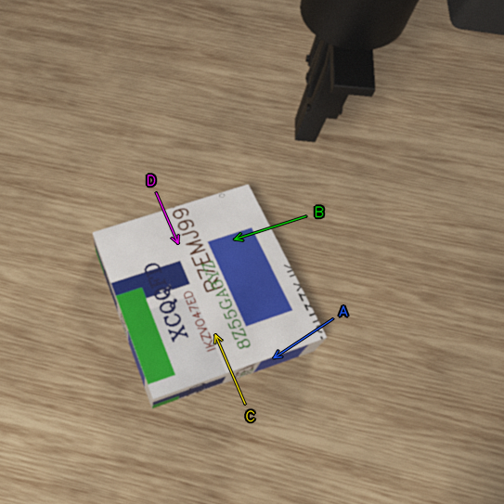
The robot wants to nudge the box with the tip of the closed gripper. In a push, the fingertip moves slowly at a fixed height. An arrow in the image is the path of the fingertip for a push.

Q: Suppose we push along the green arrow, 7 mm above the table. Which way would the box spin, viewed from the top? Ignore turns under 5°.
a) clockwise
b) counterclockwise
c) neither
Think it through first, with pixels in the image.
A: The push goes from (306, 216) to (234, 239).
In the image, it goes mostly left.
The center of mass is at (202, 291). Projected to the push's height, it's at (201, 296).
The push's line passes above the center of mass.
Pushing left, above the center of mass, turns it counterclockwise.
Answer: b
